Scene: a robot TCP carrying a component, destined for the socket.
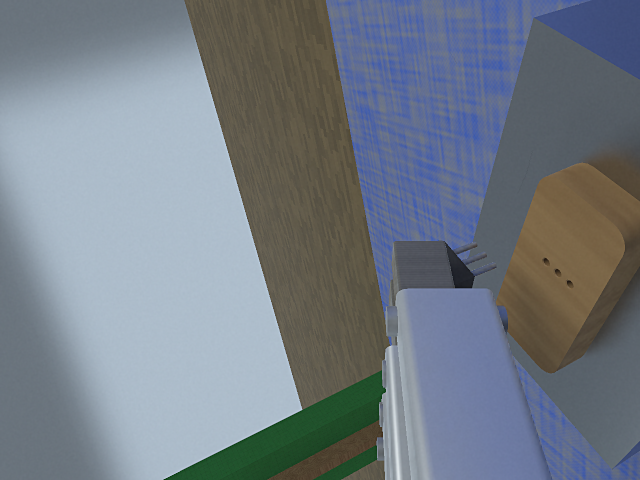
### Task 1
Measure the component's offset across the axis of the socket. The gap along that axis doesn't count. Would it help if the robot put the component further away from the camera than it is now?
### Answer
No
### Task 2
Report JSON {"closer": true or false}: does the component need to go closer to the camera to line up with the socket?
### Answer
{"closer": true}
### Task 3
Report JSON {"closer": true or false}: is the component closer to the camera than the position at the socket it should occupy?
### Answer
{"closer": false}
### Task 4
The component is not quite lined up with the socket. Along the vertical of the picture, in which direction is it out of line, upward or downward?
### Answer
Upward
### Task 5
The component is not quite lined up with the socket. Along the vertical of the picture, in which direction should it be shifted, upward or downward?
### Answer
Downward
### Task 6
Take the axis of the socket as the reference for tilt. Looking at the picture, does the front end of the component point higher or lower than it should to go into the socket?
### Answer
lower
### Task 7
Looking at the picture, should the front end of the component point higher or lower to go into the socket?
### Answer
higher
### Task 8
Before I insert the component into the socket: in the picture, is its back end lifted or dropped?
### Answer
Lifted
